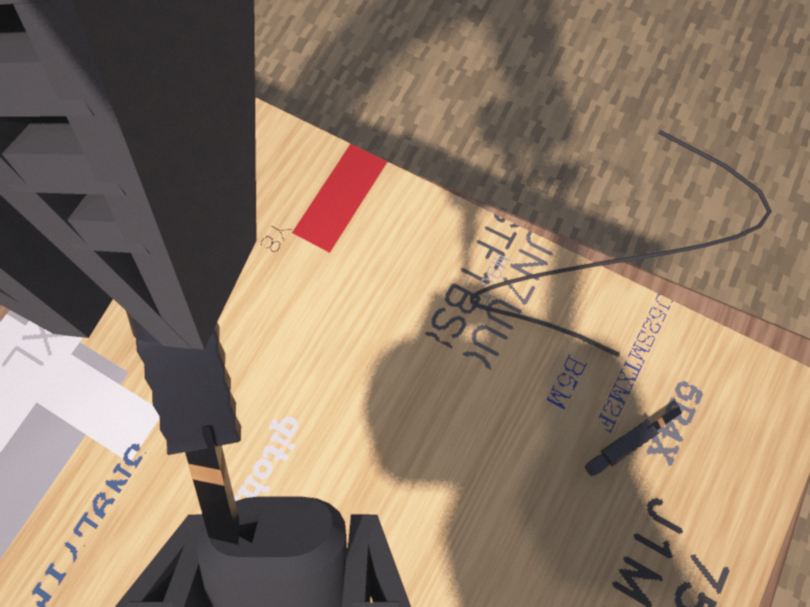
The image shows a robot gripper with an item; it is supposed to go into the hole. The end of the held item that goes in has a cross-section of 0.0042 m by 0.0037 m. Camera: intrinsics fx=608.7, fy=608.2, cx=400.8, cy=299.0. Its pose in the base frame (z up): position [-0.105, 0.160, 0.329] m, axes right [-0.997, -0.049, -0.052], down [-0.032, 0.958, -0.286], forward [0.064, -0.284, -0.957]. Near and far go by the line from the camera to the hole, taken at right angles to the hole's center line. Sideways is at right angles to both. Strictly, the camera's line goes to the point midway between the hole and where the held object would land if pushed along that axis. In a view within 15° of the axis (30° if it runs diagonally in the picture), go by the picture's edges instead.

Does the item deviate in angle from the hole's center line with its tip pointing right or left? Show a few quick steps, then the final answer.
Tip at (229, 534)
20 mm back along its center line: (195, 400)
If it were straight, that would be at (205, 399)
The difference has a component of 10.5 px left
At about 9.91 px/mm, that's 10.5 / 9.91 = 1.1 mm
Its back end leans asin(1.1 / 20) = 3° that way, so its tip points right
Final answer: right
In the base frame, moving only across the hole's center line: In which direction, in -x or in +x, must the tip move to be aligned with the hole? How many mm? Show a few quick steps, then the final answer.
Move right ≈ 2.0 mm, along [-0.91, -0.28, -0.30]
Move away from the camera ≈ 5.0 mm, along [0.41, -0.62, -0.66]
x: 2.0 × -0.91 + 5.0 × 0.41 = 0.2 mm
Final answer: +x, 0.2 mm
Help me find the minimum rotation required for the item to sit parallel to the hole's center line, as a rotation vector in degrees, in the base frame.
[1, -2, -2]
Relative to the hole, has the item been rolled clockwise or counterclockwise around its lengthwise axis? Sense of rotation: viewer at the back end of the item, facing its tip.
counterclockwise
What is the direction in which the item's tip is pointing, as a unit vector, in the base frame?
[-0.05, 0.72, -0.69]
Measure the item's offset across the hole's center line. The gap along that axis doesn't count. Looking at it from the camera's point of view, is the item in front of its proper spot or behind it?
front
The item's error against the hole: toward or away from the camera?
Toward
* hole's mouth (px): (245, 527)
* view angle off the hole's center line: 44°
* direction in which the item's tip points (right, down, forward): [0.05, 0.89, 0.45]
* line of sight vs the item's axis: 45°
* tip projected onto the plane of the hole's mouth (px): (234, 561)
